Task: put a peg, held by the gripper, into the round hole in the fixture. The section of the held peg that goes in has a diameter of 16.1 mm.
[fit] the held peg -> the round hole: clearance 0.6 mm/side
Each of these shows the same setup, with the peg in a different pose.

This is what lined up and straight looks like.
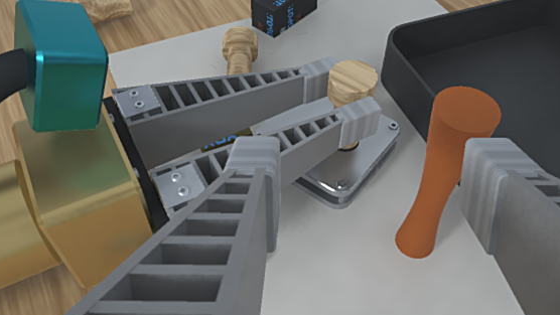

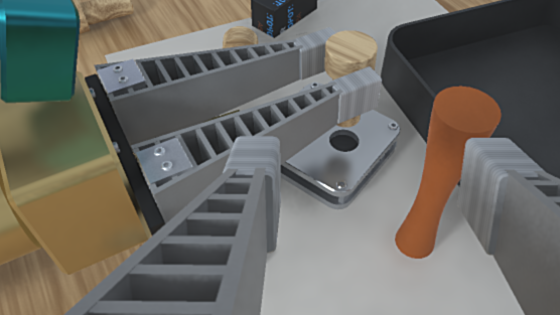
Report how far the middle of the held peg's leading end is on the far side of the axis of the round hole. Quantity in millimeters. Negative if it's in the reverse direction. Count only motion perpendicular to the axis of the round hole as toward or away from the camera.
-2.0

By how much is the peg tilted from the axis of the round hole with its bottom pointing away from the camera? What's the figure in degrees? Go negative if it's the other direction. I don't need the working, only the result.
0

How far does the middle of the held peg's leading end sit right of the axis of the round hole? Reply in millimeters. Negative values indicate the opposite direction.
-1.3
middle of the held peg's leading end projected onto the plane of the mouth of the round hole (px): (341, 142)
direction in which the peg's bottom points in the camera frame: [0.01, 0.64, 0.77]

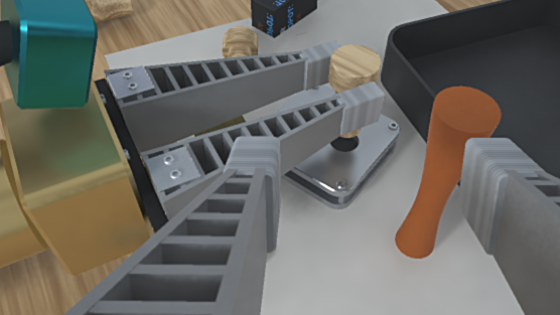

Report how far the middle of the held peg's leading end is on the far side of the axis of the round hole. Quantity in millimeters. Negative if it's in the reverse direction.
-1.6

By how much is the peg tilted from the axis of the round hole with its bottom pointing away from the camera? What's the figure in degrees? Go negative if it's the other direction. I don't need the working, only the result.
0

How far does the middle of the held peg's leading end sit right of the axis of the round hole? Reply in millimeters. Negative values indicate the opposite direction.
0.0
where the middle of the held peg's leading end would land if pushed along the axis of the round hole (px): (343, 142)
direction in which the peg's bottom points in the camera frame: [-0.03, 0.63, 0.78]

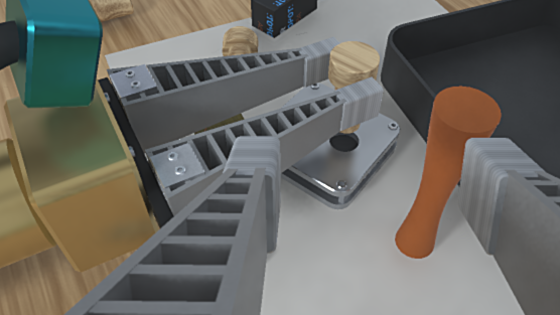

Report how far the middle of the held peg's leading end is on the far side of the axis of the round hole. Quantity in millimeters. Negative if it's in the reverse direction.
2.8

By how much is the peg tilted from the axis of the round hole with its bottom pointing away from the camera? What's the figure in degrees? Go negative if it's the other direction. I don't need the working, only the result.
0

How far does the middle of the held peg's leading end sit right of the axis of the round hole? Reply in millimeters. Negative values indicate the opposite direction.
-0.6
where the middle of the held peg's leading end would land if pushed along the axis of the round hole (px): (343, 136)
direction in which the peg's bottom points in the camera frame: [-0.02, 0.63, 0.78]

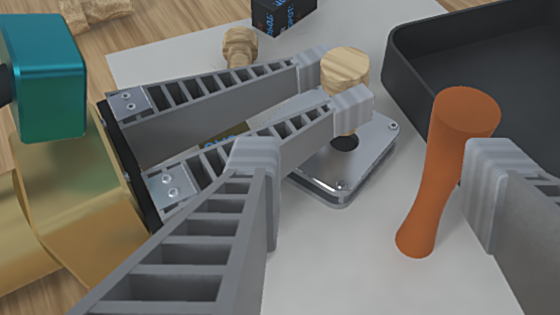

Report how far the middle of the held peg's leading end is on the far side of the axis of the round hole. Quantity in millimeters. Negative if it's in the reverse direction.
3.5

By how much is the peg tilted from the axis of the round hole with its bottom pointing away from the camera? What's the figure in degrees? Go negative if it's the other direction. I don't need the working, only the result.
3

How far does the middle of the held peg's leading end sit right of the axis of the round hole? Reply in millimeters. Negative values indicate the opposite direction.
-1.4
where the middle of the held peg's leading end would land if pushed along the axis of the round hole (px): (342, 135)
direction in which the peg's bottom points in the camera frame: [0.06, 0.59, 0.81]

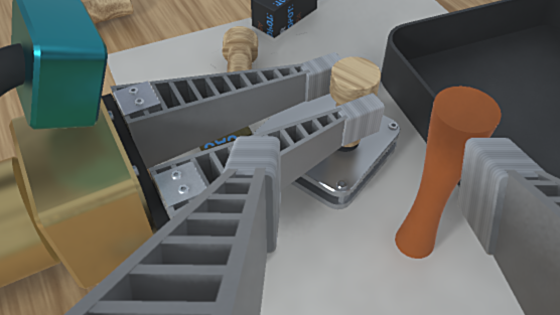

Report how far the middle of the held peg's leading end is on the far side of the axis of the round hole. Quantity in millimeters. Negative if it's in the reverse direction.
-1.4

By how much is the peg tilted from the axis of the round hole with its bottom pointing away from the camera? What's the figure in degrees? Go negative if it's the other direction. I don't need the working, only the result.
0

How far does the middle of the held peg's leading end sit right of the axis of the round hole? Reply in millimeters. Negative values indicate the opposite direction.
1.1
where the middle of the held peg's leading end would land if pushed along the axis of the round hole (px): (345, 142)
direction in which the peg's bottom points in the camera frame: [-0.02, 0.63, 0.78]
